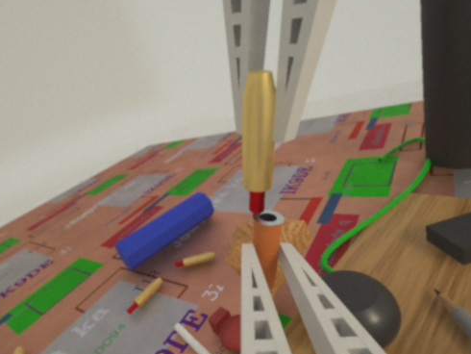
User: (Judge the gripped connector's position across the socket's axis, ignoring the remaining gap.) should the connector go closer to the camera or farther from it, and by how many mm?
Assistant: closer to the camera, 2.5 mm

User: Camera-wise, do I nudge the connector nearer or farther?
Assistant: nearer

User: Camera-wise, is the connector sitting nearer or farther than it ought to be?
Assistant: farther

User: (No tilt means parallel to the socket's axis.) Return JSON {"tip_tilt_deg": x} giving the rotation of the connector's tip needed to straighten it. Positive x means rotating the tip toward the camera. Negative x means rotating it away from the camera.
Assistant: {"tip_tilt_deg": 6}

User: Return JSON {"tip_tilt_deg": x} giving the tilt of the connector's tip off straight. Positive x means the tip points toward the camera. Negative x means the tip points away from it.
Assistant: {"tip_tilt_deg": -6}

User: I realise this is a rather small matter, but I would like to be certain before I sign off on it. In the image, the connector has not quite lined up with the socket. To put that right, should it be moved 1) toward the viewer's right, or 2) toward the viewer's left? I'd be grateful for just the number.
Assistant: 1

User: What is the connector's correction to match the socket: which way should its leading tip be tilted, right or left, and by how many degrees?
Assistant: Left, 2 degrees

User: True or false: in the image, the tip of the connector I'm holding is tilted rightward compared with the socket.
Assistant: True
